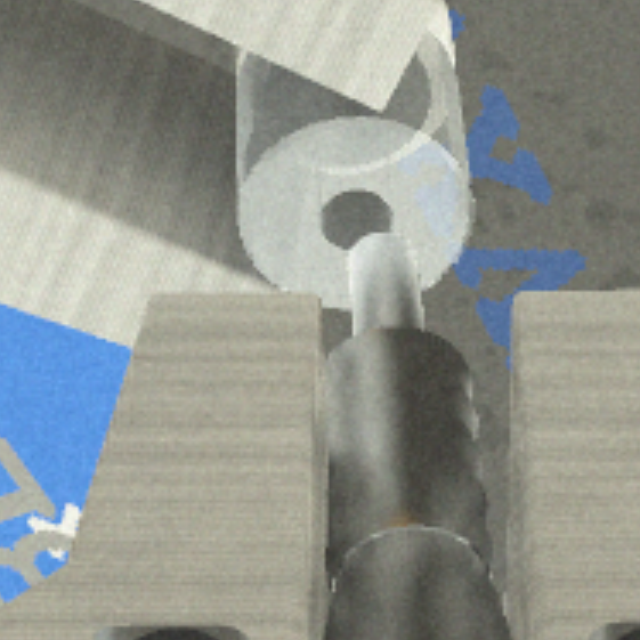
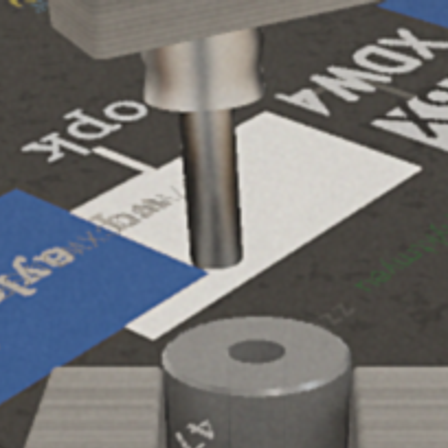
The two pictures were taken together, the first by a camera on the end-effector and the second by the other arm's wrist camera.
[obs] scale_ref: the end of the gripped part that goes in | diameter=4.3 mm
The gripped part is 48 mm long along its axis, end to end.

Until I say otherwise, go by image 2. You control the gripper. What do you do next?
Swing the gripped part's back end 3° right, pivoting on its leading end. Shift the gripped part 3 mm right. Then guide it straight in.
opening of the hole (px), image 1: [356, 220]
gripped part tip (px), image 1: [382, 259]
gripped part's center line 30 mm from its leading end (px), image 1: [411, 583]
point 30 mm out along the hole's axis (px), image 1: [379, 538]
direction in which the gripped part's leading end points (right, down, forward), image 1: [-0.07, -0.68, 0.73]
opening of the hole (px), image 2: [256, 351]
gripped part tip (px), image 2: [216, 260]
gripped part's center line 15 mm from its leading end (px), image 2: [203, 70]
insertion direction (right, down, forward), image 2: [0.01, 0.85, 0.52]
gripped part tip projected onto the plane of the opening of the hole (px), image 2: [218, 351]
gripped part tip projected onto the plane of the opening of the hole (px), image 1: [375, 184]
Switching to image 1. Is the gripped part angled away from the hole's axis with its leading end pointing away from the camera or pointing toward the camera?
away
